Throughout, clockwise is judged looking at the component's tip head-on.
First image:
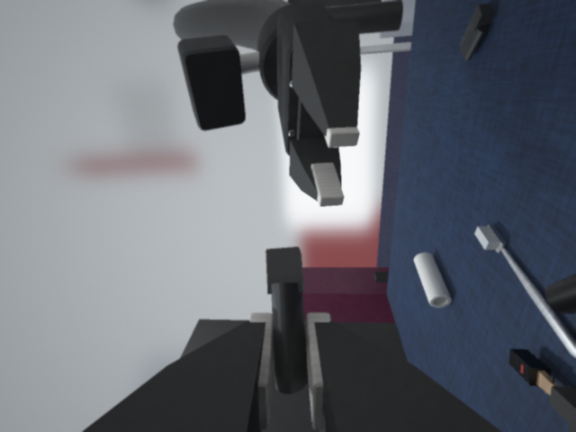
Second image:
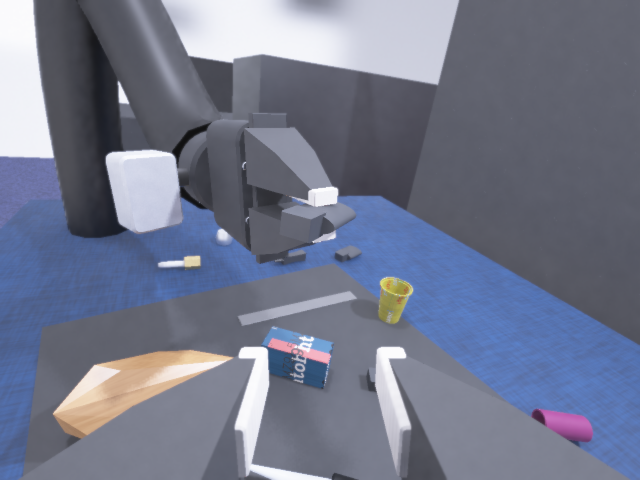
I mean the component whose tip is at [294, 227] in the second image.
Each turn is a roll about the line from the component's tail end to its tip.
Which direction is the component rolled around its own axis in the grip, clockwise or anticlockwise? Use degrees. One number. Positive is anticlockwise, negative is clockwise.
-5.2

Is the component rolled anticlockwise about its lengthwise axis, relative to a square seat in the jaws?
No
